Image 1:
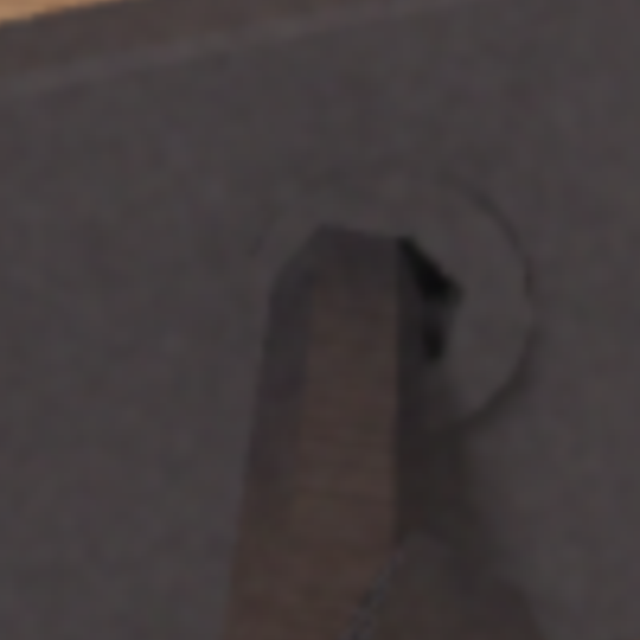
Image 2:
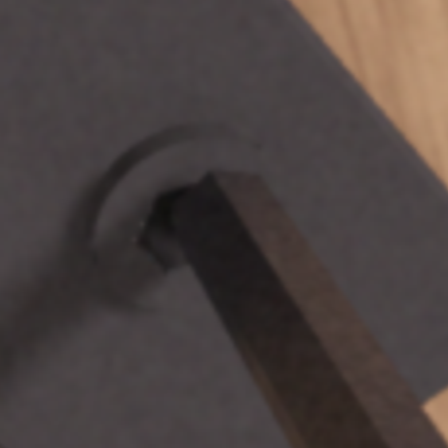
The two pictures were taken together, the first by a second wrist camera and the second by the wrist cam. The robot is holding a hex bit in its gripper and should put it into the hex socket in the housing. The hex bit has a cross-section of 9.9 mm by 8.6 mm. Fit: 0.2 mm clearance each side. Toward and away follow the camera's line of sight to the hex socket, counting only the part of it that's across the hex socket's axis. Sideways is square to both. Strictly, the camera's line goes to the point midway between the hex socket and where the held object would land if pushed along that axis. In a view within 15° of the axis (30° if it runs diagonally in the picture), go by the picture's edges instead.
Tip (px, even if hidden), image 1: (348, 287)
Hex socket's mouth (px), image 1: (388, 309)
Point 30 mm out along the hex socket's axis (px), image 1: (361, 515)
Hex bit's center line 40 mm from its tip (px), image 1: (330, 597)
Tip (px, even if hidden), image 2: (216, 208)
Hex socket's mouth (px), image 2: (189, 227)
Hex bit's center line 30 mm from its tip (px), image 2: (326, 383)
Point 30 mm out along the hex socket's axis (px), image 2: (289, 386)
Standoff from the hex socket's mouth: 3 mm
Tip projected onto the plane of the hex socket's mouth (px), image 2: (207, 194)
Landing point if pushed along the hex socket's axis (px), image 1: (351, 269)
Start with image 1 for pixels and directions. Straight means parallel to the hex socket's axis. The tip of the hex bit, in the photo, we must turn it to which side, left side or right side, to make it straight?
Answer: right
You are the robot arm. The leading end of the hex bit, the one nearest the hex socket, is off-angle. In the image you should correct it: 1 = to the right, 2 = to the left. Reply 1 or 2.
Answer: 1
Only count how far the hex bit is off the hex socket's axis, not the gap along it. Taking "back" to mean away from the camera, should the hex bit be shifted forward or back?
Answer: back
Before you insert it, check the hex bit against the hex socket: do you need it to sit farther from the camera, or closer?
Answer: Farther
